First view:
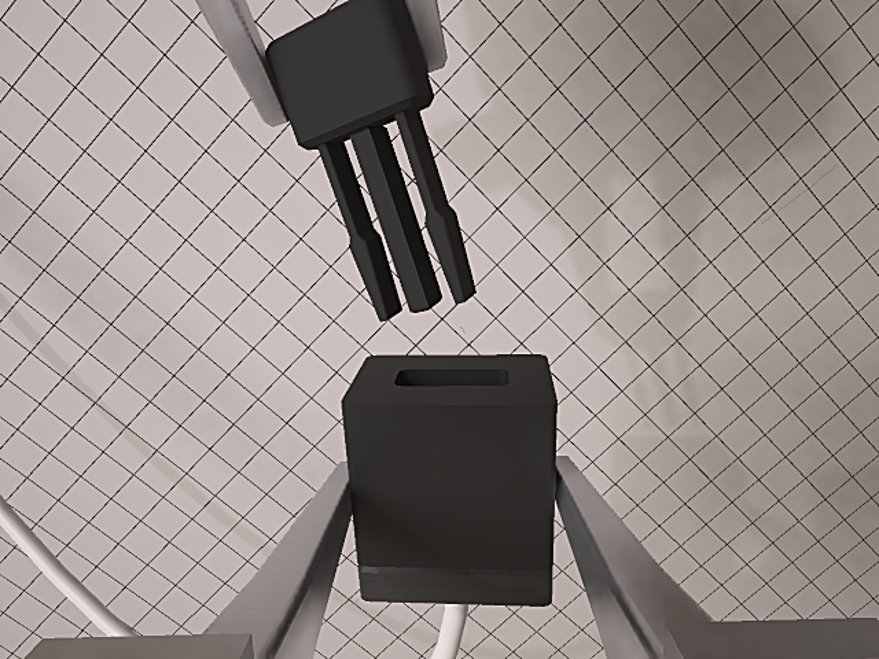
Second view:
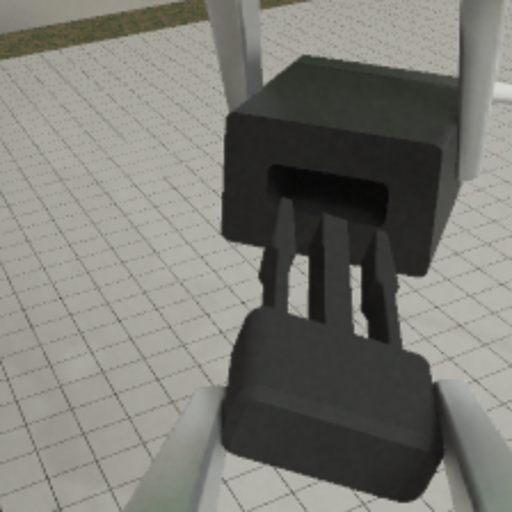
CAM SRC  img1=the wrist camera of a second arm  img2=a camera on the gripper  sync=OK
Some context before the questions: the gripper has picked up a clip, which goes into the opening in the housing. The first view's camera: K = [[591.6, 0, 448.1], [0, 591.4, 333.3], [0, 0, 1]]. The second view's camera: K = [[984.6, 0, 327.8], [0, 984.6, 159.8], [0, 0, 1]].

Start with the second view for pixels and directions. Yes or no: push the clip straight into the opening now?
No. Tilt the clip's rear end 15.9° to the left and 4.6° toward the top of the picture, pivoting on its tip. Turn it 17.1° anticlockwise, as seen from its rear end. Move the clip 3.4 mm to the left. Then guide it straight in.
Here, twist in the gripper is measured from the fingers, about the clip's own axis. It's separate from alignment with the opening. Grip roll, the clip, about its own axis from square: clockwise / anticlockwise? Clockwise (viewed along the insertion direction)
clockwise
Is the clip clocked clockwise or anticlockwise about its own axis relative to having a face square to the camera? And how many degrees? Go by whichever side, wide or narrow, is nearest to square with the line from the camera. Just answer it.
clockwise, 22.3°
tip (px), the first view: (427, 307)
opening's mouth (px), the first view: (451, 377)
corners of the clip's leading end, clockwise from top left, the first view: (379, 322), (394, 311), (477, 292), (465, 302)
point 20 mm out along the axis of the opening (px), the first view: (447, 253)
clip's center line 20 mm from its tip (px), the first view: (384, 180)
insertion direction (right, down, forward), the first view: [0.03, 0.95, 0.32]
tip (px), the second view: (327, 232)
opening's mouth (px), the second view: (326, 195)
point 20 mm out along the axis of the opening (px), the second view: (284, 253)
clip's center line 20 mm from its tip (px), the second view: (329, 317)
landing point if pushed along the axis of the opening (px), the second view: (349, 200)
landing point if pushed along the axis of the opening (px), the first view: (431, 377)
